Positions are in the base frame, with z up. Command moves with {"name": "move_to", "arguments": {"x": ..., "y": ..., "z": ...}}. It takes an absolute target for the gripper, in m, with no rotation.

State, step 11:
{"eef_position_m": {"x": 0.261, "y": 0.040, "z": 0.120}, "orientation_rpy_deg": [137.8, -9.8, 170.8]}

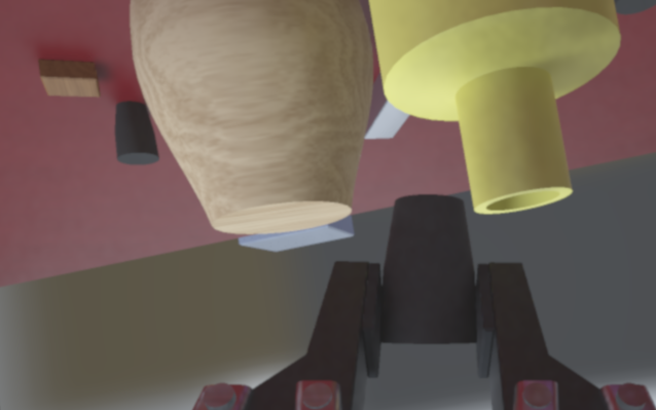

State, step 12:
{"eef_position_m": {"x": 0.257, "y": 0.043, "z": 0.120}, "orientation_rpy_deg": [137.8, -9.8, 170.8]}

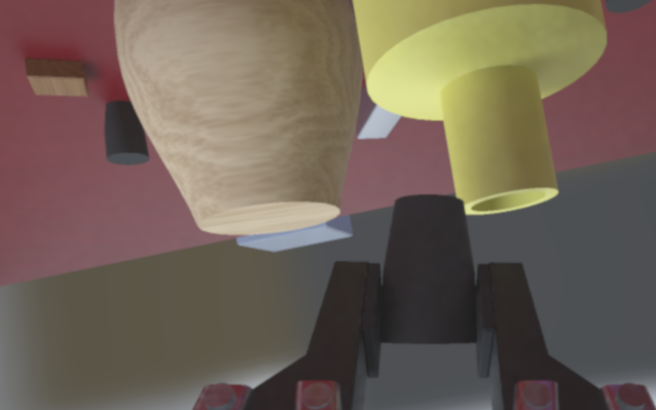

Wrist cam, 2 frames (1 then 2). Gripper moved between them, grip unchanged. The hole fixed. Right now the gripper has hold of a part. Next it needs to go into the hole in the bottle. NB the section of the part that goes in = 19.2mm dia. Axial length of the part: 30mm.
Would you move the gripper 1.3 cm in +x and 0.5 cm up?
{"name": "move_to", "arguments": {"x": 0.270, "y": 0.043, "z": 0.125}}
